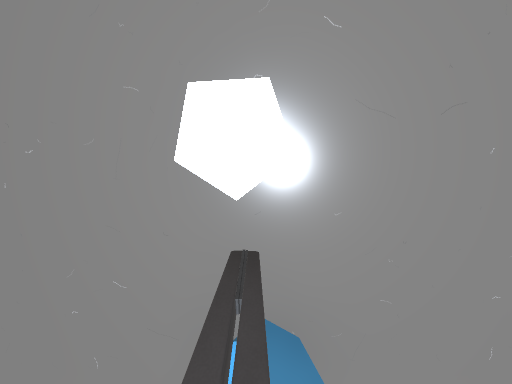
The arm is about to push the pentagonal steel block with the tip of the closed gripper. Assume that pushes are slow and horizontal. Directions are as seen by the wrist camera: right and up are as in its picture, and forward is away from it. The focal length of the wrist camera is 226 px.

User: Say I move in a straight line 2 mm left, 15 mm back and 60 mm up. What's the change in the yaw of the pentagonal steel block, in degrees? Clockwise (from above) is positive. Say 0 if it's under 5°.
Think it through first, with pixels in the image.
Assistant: The push goes from (245, 256) to (239, 138).
In the image, it goes mostly up.
The center of mass is at (237, 137).
The push's line passes through the center of mass.
Pushing up, through the center of mass, slides it with almost no turn.
Answer: 0
